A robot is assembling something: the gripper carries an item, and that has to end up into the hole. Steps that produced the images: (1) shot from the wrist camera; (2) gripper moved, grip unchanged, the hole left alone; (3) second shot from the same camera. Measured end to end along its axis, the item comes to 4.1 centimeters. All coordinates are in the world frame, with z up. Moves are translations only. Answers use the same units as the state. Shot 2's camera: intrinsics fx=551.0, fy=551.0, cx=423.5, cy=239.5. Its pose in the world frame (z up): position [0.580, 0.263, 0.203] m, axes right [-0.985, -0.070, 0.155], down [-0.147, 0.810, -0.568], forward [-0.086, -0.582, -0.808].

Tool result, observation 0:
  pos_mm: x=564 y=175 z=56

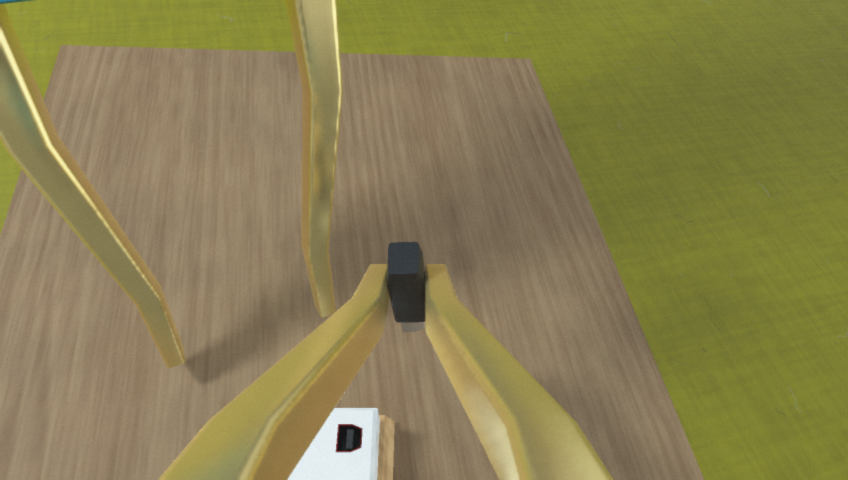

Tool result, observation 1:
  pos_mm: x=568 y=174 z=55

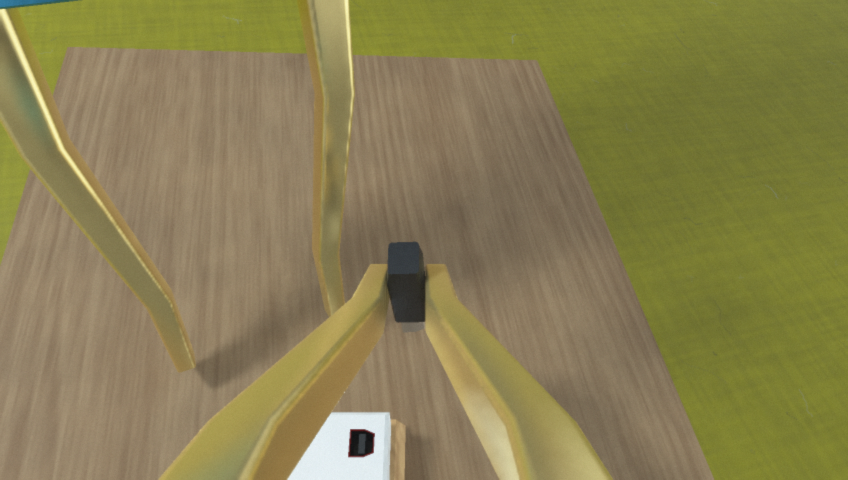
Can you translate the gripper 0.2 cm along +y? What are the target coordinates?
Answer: x=568 y=176 z=55

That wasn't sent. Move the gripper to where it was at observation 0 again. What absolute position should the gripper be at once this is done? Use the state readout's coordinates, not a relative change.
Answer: x=564 y=175 z=56

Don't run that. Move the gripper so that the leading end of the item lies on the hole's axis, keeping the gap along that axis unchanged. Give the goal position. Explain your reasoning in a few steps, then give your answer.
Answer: Now at x=568 y=174 z=55
Move by x=15 y=36 z=-3
x: 568 + 15 = 583
y: 174 + 36 = 210
z: 55 - 3 = 52
Answer: x=583 y=210 z=52
